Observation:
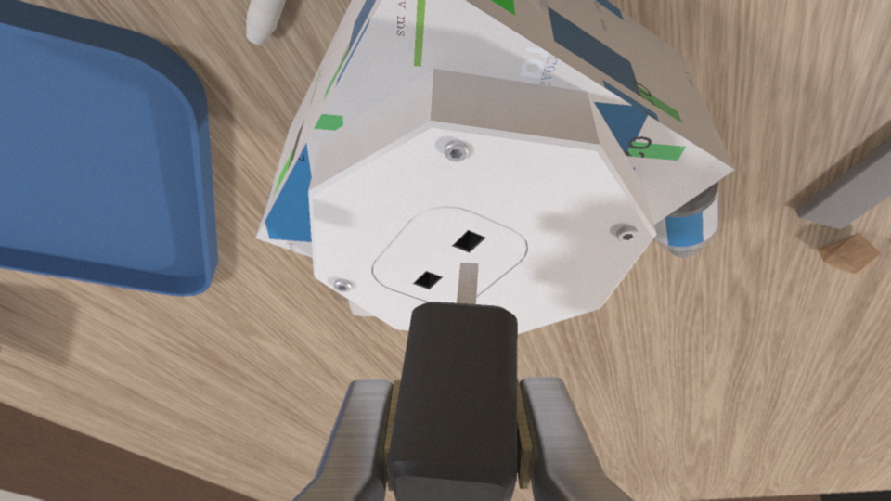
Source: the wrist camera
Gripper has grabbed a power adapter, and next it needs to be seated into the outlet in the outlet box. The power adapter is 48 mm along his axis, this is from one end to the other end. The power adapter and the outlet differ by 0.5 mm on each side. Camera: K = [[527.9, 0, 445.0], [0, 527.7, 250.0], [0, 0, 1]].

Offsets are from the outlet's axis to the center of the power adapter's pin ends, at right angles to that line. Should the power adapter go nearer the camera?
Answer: No
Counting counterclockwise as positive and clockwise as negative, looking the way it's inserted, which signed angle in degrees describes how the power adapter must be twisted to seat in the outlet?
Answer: -33°
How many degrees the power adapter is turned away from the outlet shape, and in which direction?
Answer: 33° counterclockwise
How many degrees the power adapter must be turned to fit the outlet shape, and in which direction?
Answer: 33° clockwise
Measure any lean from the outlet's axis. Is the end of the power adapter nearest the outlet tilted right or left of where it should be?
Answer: right
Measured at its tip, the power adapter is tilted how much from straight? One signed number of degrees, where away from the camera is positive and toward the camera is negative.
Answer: +3°
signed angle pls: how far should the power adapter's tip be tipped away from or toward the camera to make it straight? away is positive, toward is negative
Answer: -3°
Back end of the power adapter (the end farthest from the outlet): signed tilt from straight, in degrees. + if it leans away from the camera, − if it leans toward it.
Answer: -3°
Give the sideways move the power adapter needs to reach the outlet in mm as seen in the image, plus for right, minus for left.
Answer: -6 mm
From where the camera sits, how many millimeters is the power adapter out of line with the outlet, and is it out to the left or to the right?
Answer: 6 mm, to the right
